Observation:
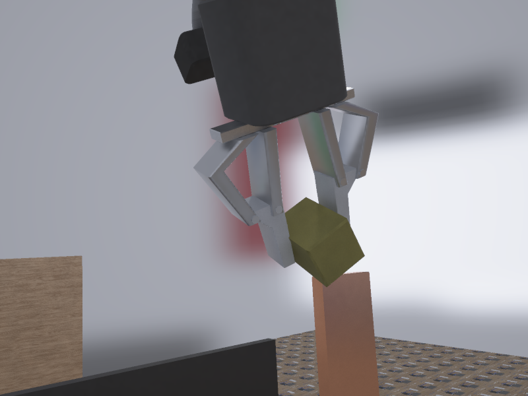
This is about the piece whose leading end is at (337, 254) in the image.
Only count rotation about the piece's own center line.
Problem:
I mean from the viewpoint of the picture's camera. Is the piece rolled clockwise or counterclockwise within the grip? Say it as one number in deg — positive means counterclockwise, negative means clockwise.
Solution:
16

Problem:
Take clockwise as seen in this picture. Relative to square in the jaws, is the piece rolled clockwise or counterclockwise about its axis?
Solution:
counterclockwise

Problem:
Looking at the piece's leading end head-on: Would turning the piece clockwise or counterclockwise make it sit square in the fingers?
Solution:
clockwise
